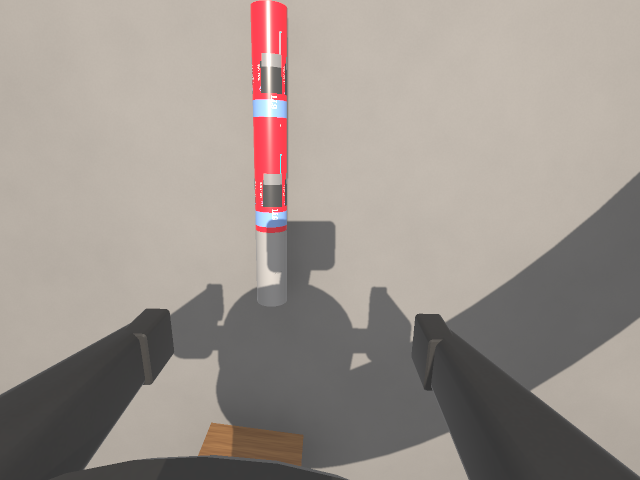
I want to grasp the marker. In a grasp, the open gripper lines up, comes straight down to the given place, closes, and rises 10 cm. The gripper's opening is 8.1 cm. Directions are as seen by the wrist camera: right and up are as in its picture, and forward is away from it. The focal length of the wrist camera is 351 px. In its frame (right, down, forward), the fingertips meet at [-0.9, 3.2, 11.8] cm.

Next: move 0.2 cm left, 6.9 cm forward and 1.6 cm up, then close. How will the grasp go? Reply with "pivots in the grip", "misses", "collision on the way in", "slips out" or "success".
success
